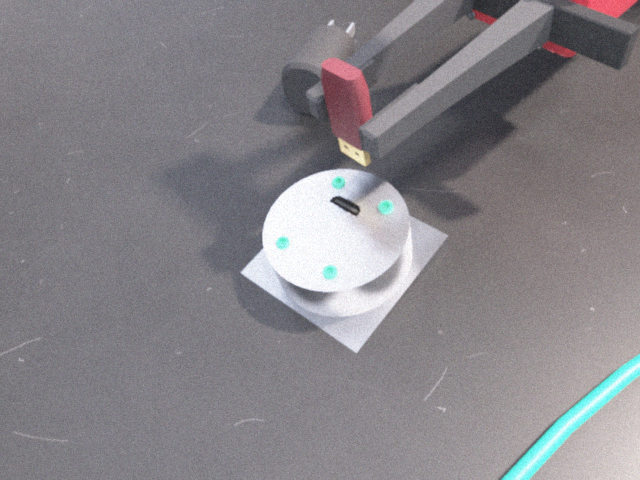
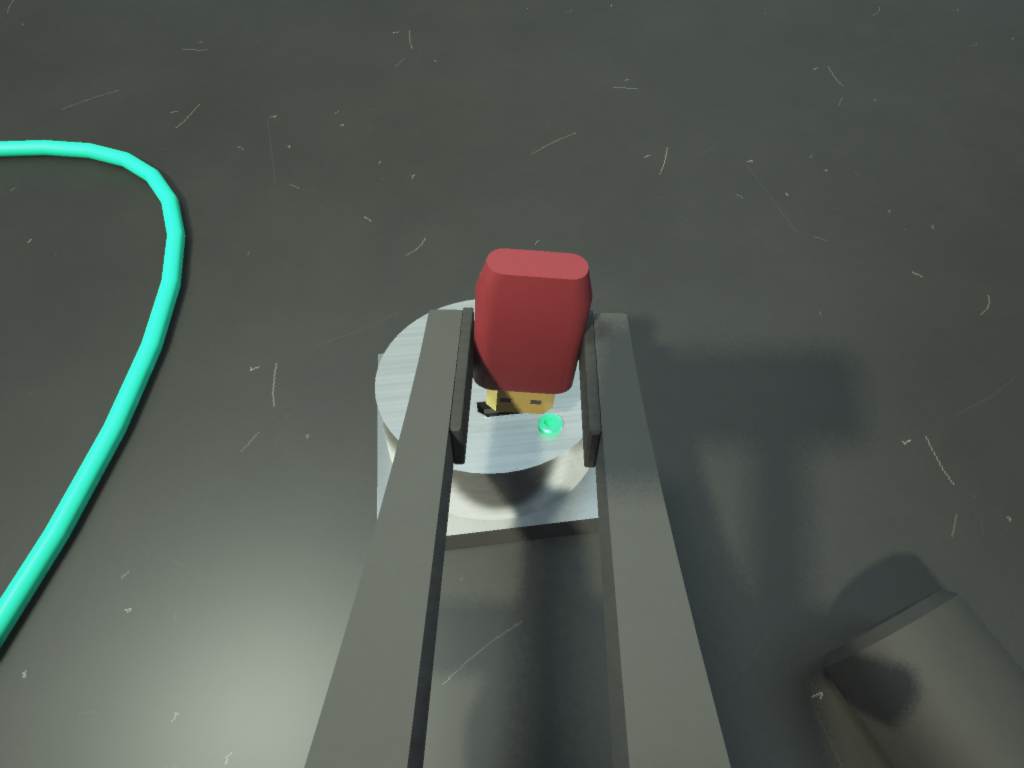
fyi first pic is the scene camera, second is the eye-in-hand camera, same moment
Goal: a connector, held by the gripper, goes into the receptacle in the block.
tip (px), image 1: [357, 155]
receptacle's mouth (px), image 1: [345, 204]
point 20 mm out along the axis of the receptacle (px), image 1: [338, 172]
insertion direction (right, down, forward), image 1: [0.18, 0.56, 0.81]
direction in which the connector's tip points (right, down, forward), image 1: [0.19, 0.62, 0.76]
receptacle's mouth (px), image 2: [507, 407]
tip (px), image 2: [519, 404]
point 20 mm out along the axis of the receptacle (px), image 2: [506, 350]
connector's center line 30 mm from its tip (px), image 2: [532, 303]
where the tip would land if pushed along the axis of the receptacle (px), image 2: [518, 449]
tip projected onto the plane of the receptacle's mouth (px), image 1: [362, 182]

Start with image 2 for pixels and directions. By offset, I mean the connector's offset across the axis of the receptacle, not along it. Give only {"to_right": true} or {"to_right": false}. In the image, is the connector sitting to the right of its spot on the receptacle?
{"to_right": true}

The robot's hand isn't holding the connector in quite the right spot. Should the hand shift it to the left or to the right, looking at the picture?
It should shift it to the left.

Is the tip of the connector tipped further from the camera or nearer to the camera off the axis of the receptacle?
further

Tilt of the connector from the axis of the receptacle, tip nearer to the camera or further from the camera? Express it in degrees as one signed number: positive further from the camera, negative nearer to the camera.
+3

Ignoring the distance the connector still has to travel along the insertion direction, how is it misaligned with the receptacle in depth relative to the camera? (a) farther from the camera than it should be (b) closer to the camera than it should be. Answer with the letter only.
b

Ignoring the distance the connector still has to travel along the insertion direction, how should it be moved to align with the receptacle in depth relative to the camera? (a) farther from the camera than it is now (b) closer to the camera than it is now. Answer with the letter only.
a

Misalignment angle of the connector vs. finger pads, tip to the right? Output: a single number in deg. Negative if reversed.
-4

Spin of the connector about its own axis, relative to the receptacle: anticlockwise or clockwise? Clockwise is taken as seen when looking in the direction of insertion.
clockwise

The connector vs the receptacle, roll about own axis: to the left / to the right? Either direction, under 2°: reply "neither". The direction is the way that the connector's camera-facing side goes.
left

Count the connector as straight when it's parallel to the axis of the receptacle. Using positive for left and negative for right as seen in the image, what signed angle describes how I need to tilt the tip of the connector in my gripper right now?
-4°

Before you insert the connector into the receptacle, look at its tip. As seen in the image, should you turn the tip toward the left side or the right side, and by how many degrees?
The right side, 4 degrees
